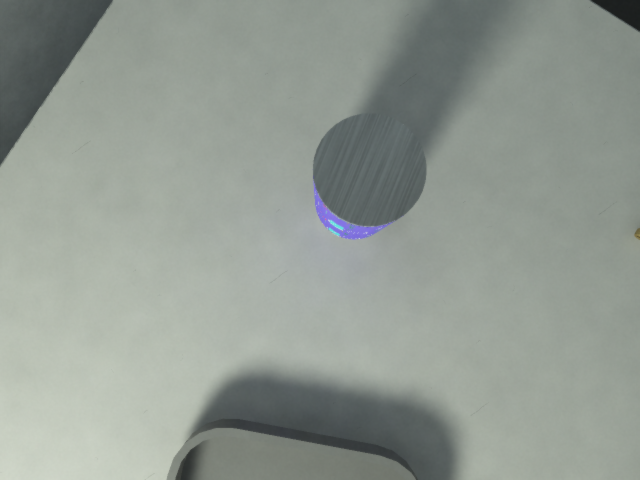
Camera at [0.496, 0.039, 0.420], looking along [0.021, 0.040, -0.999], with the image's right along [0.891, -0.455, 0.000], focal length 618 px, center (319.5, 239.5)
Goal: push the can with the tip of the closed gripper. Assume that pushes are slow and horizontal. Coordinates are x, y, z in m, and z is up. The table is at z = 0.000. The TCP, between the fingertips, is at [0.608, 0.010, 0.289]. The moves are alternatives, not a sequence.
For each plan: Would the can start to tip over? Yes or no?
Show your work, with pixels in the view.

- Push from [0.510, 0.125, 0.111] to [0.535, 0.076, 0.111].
Center of mass: [360, 188]
Path: [267, 101] to [355, 167]
The push is 0.111 m up, and the edge of the base is 0.026 m past the center of mass.
Tipping takes table friction over about 0.2, and most tables have more.
Answer: Yes

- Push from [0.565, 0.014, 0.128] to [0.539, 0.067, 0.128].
Center of mass: [360, 188]
Path: [475, 248] to [375, 174]
The push is 0.128 m up, and the edge of the base is 0.026 m past the center of mass.
Tipping takes table friction over about 0.2, and most tables have more.
Answer: Yes
